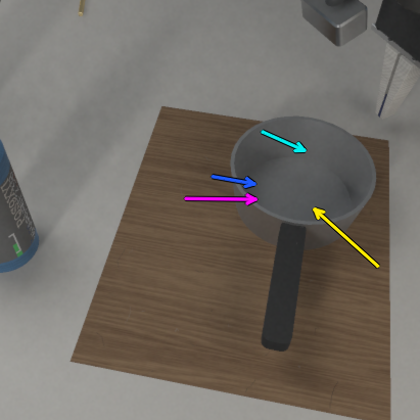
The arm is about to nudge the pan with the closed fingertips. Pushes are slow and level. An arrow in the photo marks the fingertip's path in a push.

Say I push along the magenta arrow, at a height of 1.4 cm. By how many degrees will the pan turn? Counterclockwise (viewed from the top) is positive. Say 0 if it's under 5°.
0

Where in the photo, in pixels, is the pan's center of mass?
[296, 194]

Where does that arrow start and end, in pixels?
From [185, 198] to [255, 199]
